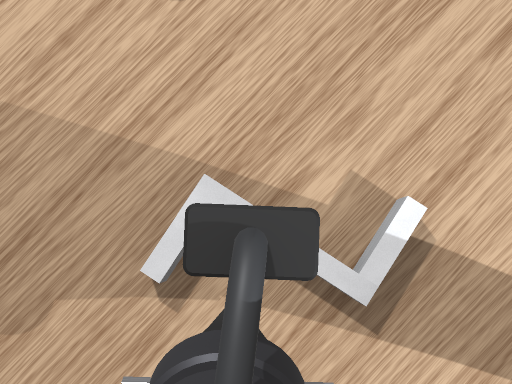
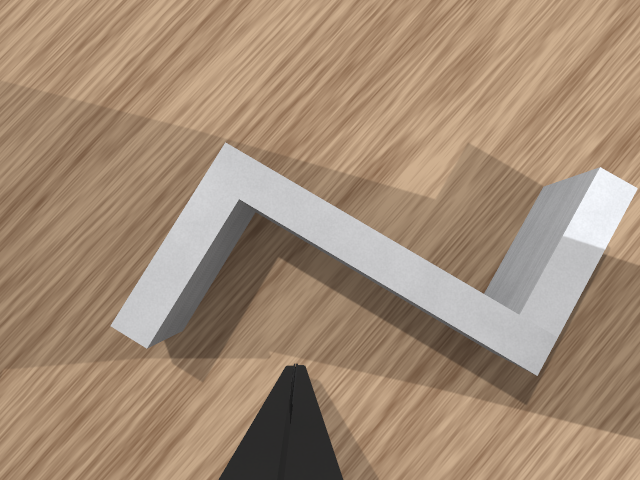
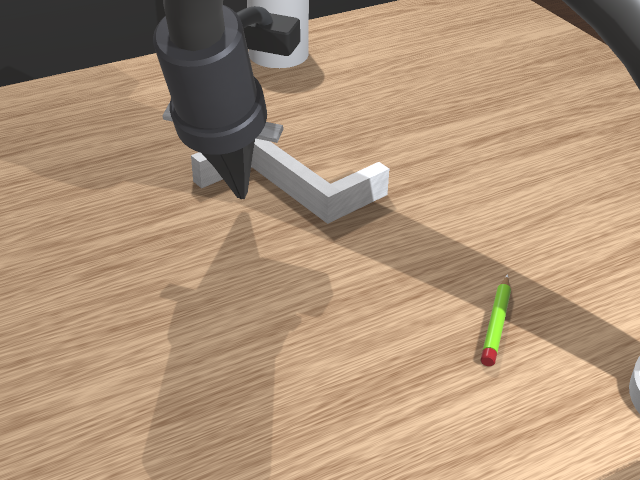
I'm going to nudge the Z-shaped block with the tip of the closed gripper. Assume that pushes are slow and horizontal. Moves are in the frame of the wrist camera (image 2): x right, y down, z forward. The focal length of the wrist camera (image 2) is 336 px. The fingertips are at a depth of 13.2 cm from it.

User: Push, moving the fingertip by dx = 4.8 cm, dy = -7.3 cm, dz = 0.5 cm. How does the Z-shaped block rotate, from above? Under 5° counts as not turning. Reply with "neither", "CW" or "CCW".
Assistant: neither

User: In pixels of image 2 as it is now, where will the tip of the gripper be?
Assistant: (413, 188)

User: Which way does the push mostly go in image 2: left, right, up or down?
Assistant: up

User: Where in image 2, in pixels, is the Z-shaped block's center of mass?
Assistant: (371, 257)
